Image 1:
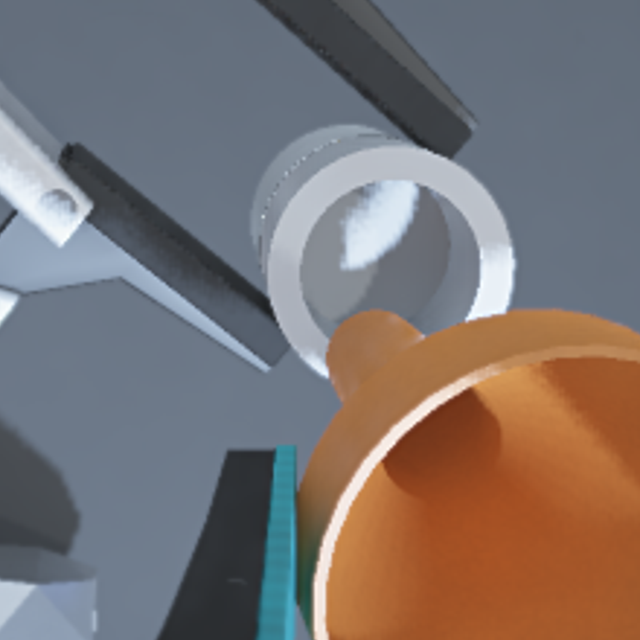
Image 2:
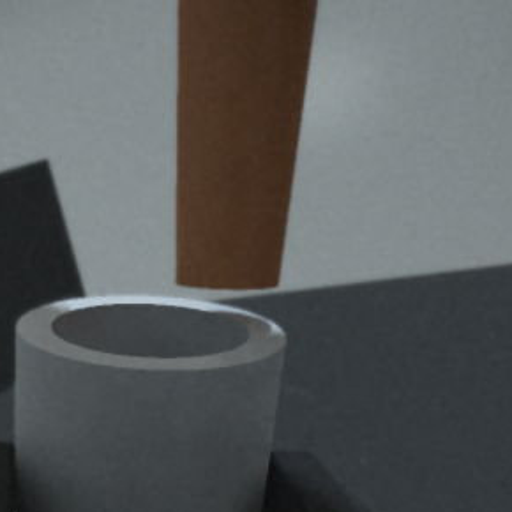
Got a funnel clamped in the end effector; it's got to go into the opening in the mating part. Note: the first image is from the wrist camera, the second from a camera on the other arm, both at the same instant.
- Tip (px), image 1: (372, 356)
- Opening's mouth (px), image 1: (391, 272)
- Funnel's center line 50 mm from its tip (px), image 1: (514, 531)
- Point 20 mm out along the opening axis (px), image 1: (418, 302)
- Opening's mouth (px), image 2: (148, 328)
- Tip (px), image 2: (226, 284)
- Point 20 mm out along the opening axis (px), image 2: (164, 122)
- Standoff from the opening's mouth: 4 mm
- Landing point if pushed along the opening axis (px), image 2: (222, 320)
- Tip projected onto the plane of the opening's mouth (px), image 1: (368, 350)
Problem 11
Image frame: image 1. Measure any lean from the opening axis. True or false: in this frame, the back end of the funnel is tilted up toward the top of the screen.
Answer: False
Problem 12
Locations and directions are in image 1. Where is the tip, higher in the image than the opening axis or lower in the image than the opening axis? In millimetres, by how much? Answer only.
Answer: Lower, 9 mm
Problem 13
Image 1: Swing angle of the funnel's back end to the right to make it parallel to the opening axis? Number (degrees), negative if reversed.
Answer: -6.0
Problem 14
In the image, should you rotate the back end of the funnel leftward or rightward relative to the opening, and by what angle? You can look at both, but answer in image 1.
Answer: Leftward, 6.0°
